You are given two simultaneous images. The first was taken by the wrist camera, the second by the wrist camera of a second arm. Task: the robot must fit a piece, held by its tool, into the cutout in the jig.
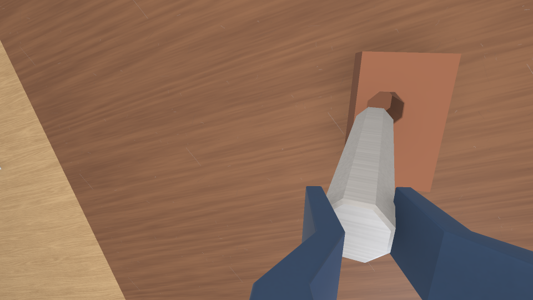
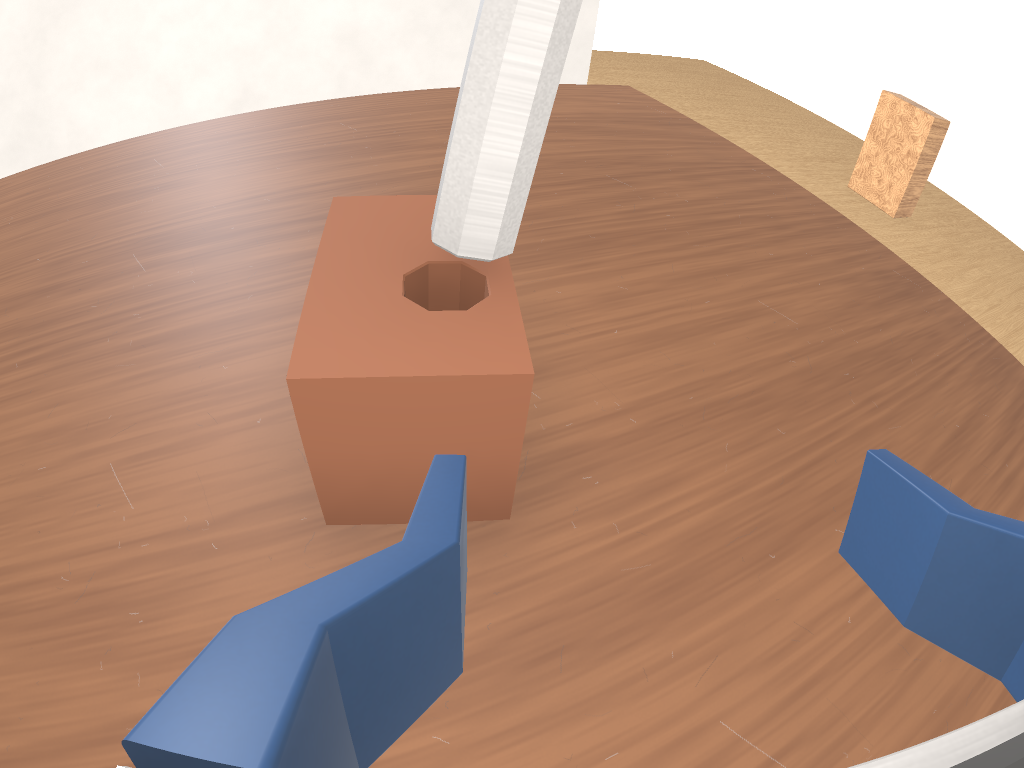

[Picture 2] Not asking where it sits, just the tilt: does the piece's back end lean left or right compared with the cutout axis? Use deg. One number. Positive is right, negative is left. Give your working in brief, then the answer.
Tip at [470, 243]
50 mm back along its center line: [512, 69]
If it were straight, that would be at [482, 69]
The difference has a component of 30.7 px right
At about 4.11 px/mm, that's 30.7 / 4.11 = 7.5 mm
Its back end leans asin(7.5 / 50) = 9° that way, so its tip points left
Final answer: 9
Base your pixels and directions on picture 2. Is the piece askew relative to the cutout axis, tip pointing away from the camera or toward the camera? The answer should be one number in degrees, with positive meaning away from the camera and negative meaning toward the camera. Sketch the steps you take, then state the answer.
If it were straight, the piece would be seen about 59° from end-on
It's seen about 66° from end-on
Its back end leans 66 - 59 = 7° away from the camera, so its tip points toward the camera
Final answer: -7
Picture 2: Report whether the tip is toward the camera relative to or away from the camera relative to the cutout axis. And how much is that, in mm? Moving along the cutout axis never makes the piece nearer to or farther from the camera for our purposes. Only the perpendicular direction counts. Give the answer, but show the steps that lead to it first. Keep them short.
Picture 2: tip at [470, 243], cutout at [446, 284]
Picture 1: tip at [373, 123], cutout at [384, 109]
Let g be the gap along the axis, d the offset away from picture 2's camera, and s the offset to the right in picture 2
s ≈ 6.2 mm
In picture 2 it looks 11.6 mm out along the axis: 0.82 g + 0.57 d - 0.01 s = 11.6
In picture 1 it looks 11.3 mm across the axis (down is positive): 0.81 d + 0.59 s = 11.3
Solving: g = 7.7 mm, d = 9.4 mm
Final answer: Away, 9.4 mm
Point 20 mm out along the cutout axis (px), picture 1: [390, 114]
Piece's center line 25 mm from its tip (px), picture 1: [371, 136]
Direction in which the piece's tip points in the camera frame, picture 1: [0.37, -0.37, 0.85]
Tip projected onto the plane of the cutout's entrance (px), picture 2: [469, 266]
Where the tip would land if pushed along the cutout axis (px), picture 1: [372, 121]
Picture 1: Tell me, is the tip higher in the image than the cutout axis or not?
No
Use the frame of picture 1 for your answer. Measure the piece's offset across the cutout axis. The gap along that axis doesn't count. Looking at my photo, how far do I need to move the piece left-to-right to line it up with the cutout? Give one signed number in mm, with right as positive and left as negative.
+7.2 mm
